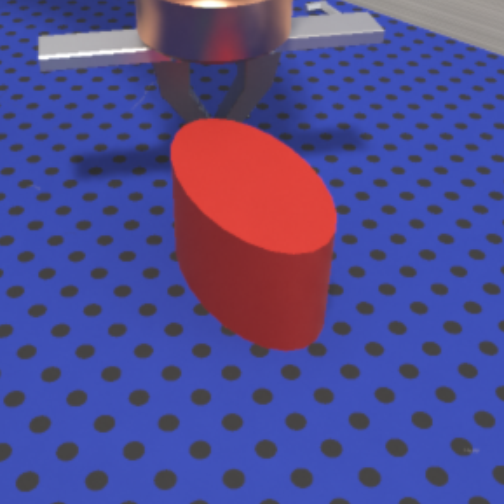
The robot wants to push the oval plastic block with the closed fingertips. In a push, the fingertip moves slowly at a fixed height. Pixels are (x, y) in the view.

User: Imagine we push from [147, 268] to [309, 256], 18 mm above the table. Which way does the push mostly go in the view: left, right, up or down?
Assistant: right

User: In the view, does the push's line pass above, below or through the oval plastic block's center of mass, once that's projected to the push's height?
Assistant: Below it

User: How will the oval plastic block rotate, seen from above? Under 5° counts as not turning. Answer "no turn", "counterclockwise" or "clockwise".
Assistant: counterclockwise
